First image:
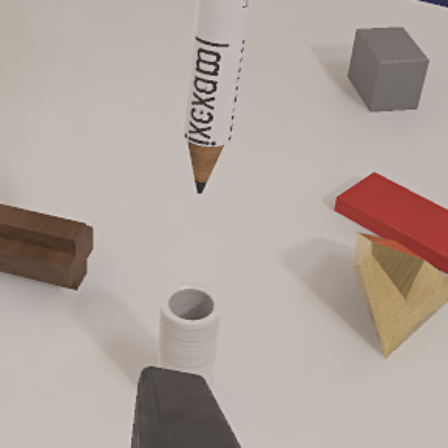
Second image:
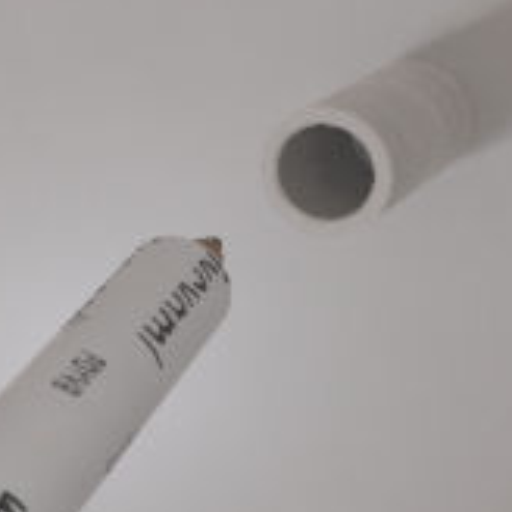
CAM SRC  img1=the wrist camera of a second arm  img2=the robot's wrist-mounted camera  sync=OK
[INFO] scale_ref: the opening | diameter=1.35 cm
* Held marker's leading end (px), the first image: [199, 192]
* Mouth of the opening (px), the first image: [191, 302]
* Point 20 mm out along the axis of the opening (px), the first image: [195, 251]
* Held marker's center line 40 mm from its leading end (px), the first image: [217, 49]
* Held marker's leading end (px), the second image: [216, 242]
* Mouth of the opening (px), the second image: [324, 173]
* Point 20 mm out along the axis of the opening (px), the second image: [273, 204]
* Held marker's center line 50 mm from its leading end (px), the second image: [81, 400]
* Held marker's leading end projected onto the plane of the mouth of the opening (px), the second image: [325, 173]
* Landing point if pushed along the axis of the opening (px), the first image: [191, 302]
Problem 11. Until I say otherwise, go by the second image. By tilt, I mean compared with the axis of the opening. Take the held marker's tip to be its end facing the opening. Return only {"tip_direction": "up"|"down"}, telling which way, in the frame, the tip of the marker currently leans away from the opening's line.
{"tip_direction": "up"}
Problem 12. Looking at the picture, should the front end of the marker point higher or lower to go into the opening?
lower
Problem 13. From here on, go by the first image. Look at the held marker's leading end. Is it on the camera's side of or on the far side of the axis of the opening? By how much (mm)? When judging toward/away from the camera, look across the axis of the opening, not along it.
Far side, 0.2 mm
